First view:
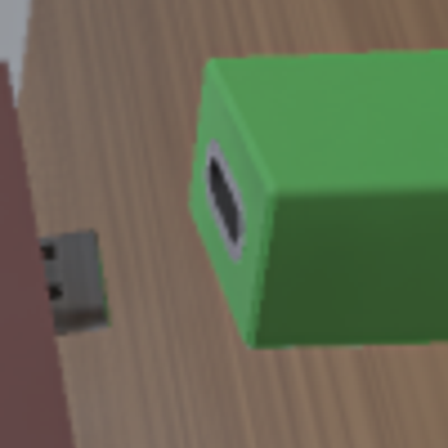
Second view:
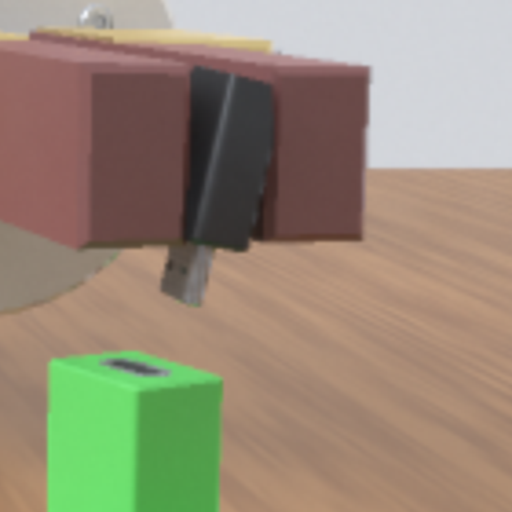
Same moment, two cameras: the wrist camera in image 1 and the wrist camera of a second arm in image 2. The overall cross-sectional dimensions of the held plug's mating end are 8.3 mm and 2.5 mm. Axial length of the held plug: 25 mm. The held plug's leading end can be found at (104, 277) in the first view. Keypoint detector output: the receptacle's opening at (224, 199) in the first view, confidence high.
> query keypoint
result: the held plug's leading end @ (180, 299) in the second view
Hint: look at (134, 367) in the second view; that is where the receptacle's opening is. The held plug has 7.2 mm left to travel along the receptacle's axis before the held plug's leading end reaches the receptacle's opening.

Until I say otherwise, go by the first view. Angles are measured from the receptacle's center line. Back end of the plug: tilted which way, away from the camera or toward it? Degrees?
Away from the camera, 10°
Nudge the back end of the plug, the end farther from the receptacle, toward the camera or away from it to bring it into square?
Toward the camera
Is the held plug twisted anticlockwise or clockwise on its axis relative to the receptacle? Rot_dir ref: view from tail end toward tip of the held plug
Clockwise
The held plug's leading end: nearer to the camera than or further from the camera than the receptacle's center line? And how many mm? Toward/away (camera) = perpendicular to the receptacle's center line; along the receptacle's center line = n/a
3.2 mm further
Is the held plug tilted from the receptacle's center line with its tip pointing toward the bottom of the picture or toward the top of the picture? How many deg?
7° up
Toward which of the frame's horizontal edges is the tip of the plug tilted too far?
Toward the top edge
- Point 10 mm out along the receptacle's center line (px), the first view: (66, 204)
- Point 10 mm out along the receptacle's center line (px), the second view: (136, 277)
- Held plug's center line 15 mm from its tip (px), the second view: (211, 166)
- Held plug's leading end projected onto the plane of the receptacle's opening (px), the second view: (178, 363)
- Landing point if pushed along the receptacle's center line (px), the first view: (214, 273)
